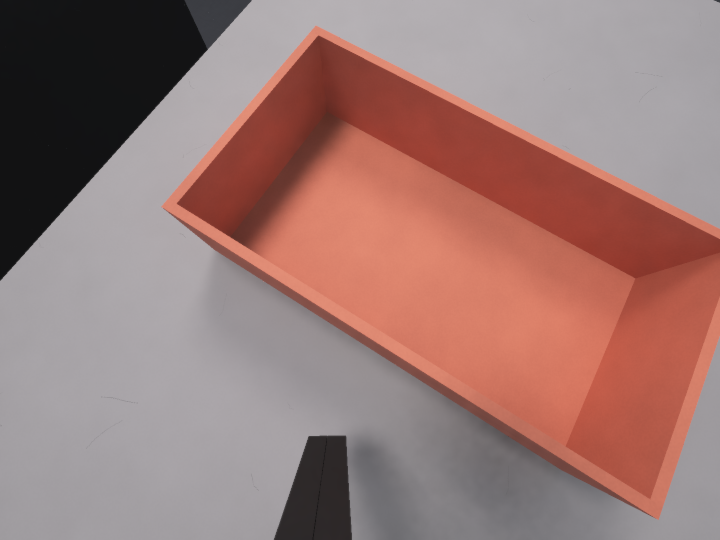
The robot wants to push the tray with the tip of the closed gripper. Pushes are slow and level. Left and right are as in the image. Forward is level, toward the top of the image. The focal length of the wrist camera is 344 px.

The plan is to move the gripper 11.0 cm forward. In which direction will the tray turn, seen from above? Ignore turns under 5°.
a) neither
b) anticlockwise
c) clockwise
c

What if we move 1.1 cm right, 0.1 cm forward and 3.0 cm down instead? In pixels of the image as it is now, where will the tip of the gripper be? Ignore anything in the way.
(357, 429)

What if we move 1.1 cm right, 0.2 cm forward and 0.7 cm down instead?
(359, 438)
